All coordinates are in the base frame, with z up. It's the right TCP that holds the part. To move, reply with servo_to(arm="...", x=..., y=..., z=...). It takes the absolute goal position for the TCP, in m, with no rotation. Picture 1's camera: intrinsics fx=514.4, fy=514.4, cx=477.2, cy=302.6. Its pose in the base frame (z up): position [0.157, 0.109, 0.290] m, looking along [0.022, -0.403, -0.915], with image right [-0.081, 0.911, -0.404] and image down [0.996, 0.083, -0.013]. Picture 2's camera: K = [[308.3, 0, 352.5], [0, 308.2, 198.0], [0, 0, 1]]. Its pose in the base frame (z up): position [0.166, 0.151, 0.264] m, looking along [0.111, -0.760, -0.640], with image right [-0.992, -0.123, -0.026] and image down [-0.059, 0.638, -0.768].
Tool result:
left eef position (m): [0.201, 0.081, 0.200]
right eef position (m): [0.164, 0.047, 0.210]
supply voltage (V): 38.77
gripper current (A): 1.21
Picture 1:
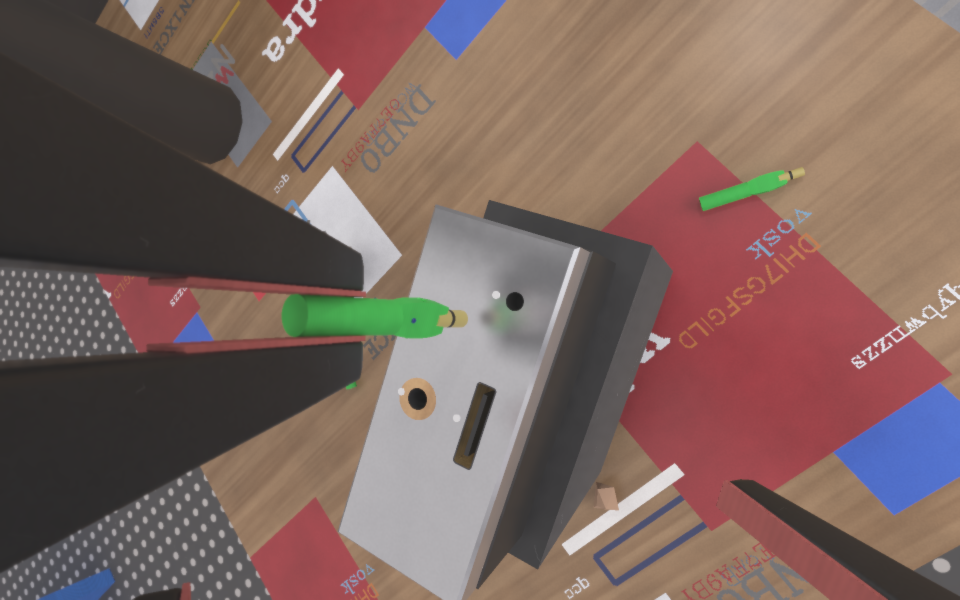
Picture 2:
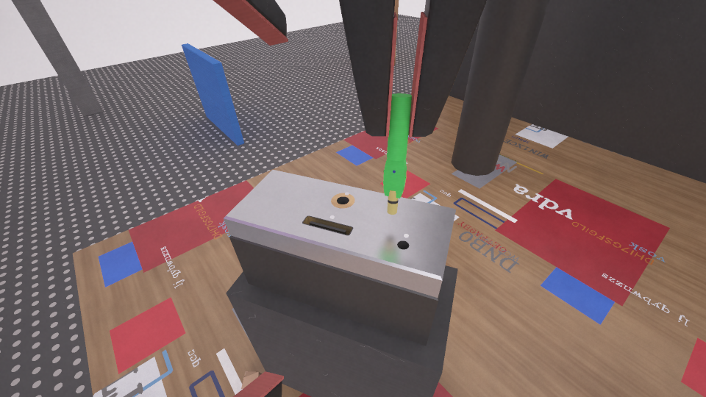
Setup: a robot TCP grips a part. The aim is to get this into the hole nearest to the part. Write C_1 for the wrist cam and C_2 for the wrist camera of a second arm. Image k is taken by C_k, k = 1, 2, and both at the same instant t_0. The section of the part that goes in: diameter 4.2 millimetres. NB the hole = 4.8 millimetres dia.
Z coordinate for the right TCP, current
0.210
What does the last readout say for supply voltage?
38.77 V
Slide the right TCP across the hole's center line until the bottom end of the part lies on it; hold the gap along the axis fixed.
servo_to(arm="right", x=0.159, y=0.057, z=0.210)
